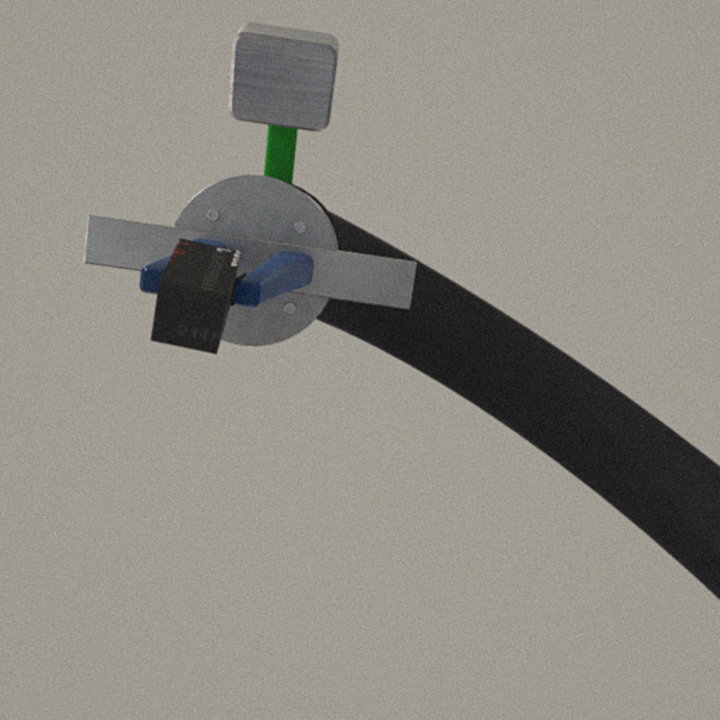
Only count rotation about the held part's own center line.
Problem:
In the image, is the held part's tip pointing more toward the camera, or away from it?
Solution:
Toward
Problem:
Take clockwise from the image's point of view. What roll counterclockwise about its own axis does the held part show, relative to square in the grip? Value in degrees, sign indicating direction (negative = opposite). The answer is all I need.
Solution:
-6
